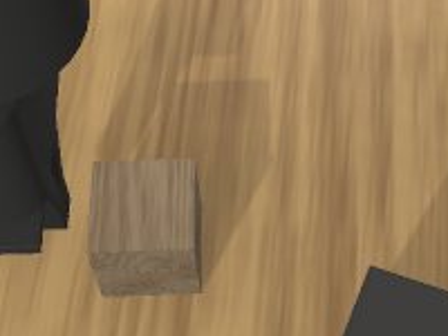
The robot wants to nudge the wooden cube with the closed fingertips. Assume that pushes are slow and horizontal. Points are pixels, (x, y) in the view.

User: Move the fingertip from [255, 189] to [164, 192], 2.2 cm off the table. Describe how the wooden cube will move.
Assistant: It slides, and turns counterclockwise by about 20° (seen from above).
